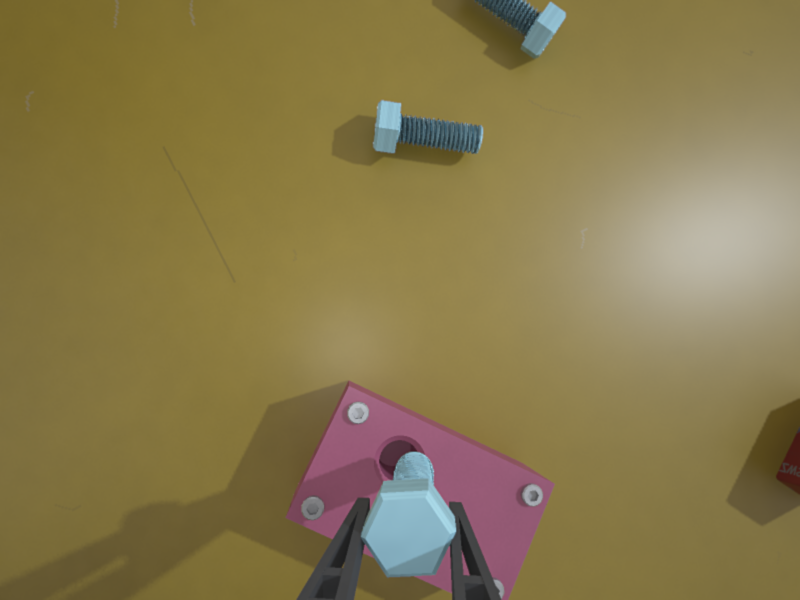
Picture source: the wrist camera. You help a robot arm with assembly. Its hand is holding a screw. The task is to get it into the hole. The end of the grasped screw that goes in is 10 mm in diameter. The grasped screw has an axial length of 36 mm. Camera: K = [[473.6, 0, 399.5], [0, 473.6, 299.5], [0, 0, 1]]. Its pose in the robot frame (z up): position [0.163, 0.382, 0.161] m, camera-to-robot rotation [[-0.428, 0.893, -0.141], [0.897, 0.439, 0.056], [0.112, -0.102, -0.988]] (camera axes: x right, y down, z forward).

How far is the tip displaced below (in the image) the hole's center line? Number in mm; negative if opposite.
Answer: -0.3

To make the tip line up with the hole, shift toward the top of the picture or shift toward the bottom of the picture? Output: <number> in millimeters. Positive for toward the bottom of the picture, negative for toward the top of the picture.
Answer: 0.3

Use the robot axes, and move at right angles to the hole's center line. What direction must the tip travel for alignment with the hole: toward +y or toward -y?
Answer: -y

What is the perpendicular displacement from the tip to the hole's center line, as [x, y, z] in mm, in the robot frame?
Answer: [1.4, -2.3, 0.0]

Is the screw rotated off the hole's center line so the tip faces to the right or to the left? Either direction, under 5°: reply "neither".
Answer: right

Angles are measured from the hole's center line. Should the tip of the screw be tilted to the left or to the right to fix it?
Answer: The tip should be tilted to the left.

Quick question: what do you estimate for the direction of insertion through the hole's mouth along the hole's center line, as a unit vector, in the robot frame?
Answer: [0.00, 0.00, -1.00]

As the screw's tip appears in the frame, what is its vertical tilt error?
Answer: Tip tilted up

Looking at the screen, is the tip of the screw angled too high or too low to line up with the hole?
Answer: Too high

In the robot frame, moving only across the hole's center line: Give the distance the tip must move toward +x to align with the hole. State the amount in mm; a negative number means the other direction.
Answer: 1.4

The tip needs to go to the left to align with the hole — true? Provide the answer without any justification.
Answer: yes

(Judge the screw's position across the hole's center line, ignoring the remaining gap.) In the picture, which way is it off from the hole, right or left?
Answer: right

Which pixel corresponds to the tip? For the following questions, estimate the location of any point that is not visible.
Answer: (414, 470)

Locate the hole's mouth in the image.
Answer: (400, 462)

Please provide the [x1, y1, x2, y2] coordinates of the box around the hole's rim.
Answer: [379, 441, 420, 483]

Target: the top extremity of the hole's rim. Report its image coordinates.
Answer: (400, 441)

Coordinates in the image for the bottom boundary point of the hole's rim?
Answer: (400, 483)

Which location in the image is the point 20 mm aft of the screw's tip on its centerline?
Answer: (411, 501)

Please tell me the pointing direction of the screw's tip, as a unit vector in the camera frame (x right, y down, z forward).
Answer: [0.07, 0.02, 1.00]

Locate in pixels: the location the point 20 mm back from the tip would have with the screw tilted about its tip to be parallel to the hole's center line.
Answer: (427, 493)
